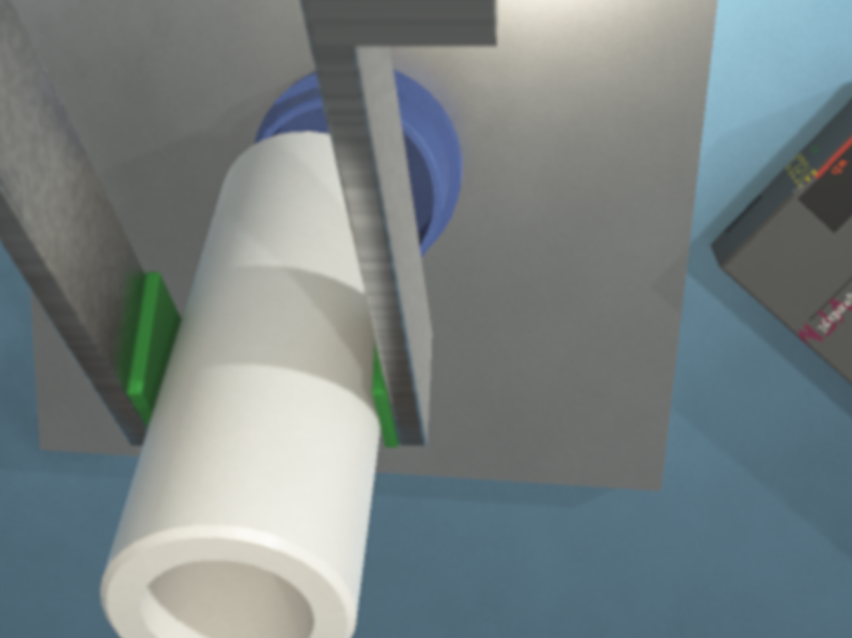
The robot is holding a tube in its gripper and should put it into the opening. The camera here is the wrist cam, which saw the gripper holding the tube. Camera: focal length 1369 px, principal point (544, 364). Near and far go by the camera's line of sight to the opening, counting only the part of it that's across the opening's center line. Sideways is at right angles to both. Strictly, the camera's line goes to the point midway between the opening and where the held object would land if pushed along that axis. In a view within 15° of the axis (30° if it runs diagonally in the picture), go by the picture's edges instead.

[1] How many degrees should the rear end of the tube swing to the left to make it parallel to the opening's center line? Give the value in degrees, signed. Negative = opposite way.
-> +11
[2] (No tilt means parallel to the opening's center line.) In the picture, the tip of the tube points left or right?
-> left
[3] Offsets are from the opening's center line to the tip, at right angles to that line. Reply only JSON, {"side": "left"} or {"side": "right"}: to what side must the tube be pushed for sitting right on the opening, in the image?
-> {"side": "right"}
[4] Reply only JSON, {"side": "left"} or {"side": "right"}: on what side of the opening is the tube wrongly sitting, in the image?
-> {"side": "left"}
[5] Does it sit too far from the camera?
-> No.
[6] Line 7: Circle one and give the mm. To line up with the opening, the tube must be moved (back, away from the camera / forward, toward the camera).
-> Back, away from the camera, 4.3 mm
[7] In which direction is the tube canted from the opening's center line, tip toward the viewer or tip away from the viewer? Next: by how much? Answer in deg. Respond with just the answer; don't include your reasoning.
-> 18 deg toward
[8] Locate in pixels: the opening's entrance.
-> (343, 196)
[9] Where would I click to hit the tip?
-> (314, 210)
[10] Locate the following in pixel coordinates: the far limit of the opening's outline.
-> (299, 270)
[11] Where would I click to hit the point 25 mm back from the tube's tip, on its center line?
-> (290, 322)
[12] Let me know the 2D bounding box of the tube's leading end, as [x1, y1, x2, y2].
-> [221, 132, 405, 282]
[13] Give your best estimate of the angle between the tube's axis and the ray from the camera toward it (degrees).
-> 36
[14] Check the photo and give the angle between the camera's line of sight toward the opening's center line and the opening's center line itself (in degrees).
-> 16
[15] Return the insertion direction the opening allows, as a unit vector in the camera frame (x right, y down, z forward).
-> [0.00, -0.36, 0.93]
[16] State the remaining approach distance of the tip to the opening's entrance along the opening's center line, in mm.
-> 28.5 mm
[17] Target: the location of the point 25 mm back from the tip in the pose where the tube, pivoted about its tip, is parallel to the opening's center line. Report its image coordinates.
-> (283, 260)
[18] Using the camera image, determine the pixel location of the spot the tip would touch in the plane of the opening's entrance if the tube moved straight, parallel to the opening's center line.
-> (341, 166)
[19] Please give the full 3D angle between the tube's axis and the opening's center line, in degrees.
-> 21
